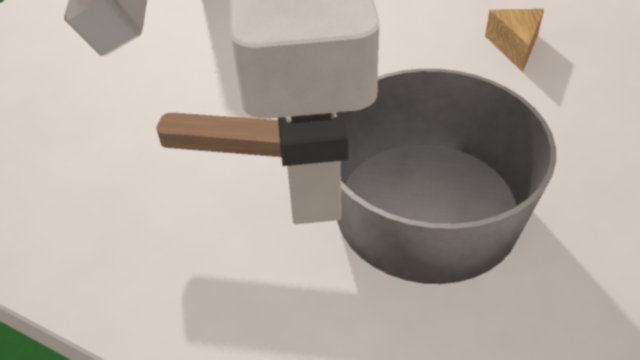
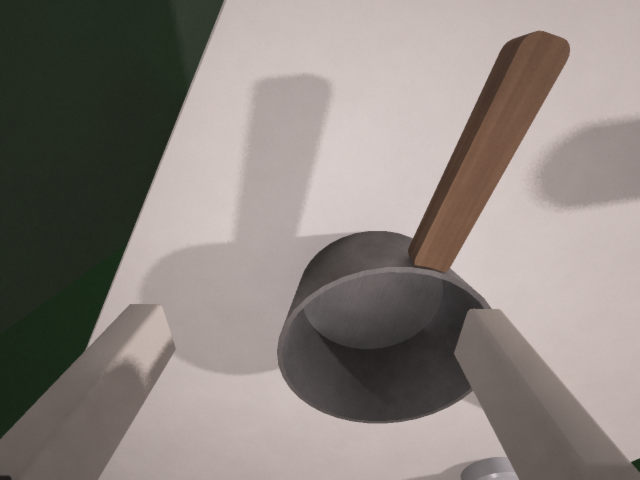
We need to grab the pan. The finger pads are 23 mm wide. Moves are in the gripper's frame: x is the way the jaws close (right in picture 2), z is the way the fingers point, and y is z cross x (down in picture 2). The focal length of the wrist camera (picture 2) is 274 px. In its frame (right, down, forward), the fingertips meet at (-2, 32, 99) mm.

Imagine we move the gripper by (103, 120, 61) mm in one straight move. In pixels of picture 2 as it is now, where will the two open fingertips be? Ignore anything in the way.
(384, 388) and (522, 390)

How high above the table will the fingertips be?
67 mm

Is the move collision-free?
Yes

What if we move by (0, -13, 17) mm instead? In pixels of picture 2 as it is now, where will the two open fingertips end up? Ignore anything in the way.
(185, 270) and (447, 273)

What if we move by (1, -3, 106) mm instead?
(247, 212) and (395, 213)

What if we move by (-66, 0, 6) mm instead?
(7, 312) and (277, 316)

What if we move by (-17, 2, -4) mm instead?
(119, 338) and (415, 343)

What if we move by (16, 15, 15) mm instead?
(231, 328) and (472, 331)

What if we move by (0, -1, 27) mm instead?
(200, 282) and (432, 285)

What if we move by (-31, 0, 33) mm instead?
(141, 274) and (362, 277)

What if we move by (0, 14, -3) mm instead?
(175, 359) and (453, 363)
